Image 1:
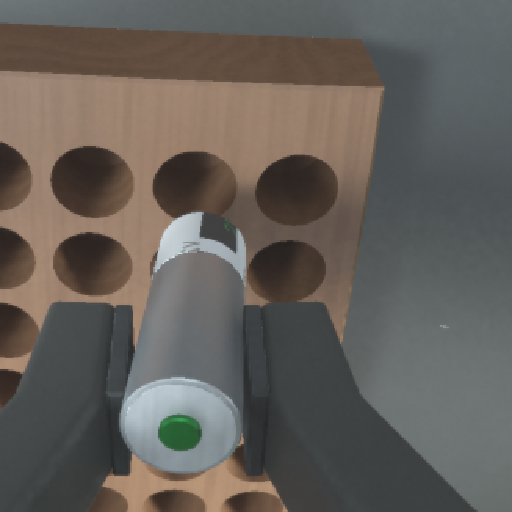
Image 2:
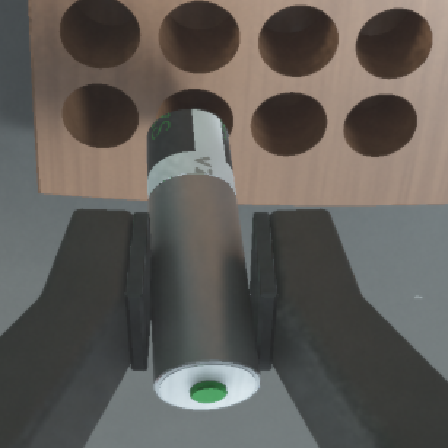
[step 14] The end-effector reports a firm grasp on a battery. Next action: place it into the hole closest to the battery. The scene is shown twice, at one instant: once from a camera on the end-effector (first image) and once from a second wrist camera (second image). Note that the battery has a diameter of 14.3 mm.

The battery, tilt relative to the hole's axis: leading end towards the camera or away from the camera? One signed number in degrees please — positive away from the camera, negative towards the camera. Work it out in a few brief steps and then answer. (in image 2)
If it were straight, the battery would be seen about 34° from end-on
It's seen about 44° from end-on
Its tail end leans 44 - 34 = 10° away from the camera, so its leading end points towards the camera
Answer: -10
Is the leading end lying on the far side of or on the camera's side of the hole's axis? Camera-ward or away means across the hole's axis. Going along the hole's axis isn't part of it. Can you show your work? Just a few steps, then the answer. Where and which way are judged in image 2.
Image 2: leading end at (187, 137), hole at (194, 121)
Image 1: leading end at (202, 250), hole at (194, 187)
Let g be the gap along the axis, d the offset away from image 2's camera, and s the offset to the right in image 2
s ≈ -1.3 mm
In image 2 it looks 2.8 mm out along the axis: 0.54 g + 0.84 d + 0.01 s = 2.8
In image 1 it looks 10.5 mm out along the axis: 0.52 g - 0.85 d - 0.03 s = 10.5
Solving: g = 12.5 mm, d = -4.7 mm
Answer: Camera's side
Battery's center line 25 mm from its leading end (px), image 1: (193, 324)
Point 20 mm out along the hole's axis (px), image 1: (195, 253)
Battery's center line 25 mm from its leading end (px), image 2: (196, 247)
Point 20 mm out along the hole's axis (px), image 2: (194, 183)
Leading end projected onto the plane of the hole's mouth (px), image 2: (188, 101)
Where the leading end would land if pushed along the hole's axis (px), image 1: (201, 210)
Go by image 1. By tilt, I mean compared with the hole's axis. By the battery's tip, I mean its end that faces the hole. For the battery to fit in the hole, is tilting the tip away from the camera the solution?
No
